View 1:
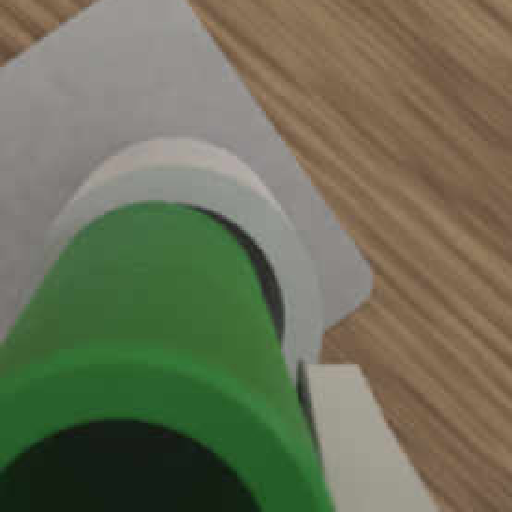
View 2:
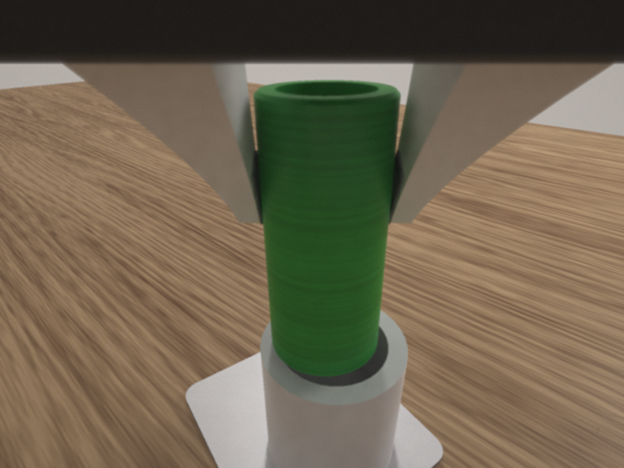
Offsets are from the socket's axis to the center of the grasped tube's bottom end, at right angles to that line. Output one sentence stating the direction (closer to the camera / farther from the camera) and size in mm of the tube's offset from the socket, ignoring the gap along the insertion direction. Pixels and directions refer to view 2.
The tube is 1 mm farther from the camera.

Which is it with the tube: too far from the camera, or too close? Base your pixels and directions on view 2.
Too far from the camera, 1 mm.

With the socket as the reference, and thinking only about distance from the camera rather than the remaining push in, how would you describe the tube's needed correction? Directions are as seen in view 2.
Closer to the camera

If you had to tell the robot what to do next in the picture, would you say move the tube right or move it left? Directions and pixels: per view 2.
I'd say move it right.

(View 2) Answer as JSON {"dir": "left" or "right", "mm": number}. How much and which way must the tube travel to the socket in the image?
{"dir": "right", "mm": 3}

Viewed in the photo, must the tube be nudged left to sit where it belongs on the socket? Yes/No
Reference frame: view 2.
No
